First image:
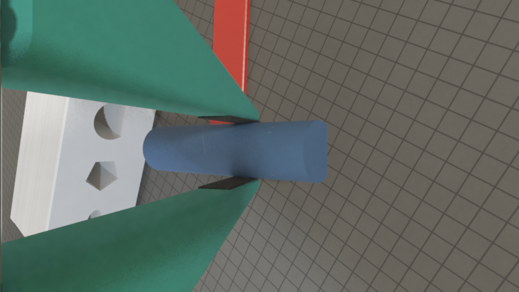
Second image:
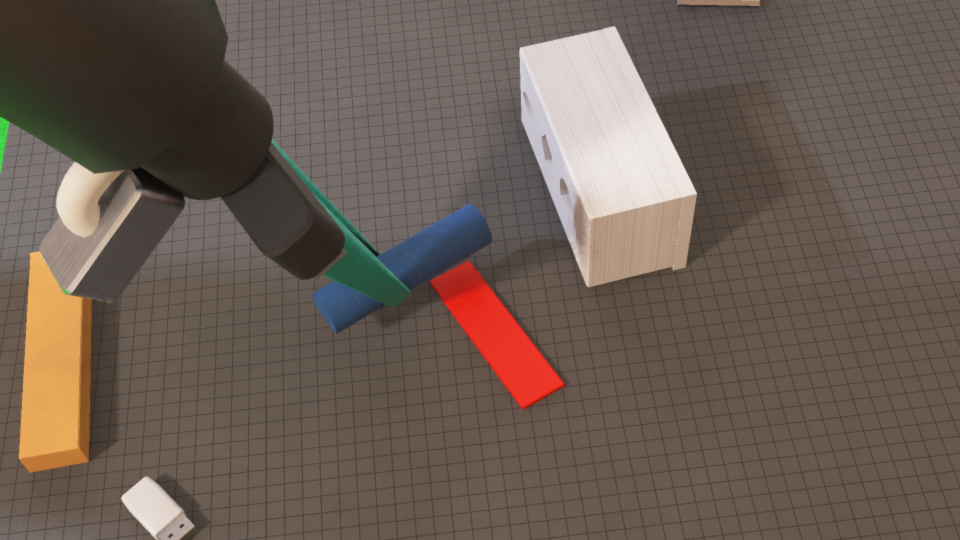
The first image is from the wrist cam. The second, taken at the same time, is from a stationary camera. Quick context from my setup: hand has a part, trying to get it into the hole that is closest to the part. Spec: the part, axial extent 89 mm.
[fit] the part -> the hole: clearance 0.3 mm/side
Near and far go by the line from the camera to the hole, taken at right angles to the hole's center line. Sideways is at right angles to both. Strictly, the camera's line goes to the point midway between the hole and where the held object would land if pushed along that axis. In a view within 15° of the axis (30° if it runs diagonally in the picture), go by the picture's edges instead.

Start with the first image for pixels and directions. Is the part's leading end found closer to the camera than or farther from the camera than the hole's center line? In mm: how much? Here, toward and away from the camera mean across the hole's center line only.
Farther, 1.8 mm
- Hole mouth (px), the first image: (113, 121)
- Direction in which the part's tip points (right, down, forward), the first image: [-0.79, 0.00, 0.61]
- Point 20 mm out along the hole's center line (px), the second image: (527, 209)
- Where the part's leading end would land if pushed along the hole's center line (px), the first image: (116, 121)
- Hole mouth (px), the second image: (566, 200)
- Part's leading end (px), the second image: (479, 224)
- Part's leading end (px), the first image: (161, 148)
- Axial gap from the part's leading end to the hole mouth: 44.9 mm
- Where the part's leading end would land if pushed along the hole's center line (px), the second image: (566, 203)
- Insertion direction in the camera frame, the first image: [-0.74, -0.34, 0.58]
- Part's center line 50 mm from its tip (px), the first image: (236, 149)
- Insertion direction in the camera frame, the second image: [0.97, -0.24, 0.11]
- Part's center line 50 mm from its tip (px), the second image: (393, 273)
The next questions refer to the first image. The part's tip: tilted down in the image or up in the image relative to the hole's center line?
Down
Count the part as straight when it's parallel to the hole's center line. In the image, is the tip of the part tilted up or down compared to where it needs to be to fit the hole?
down
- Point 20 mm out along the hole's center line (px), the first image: (132, 132)
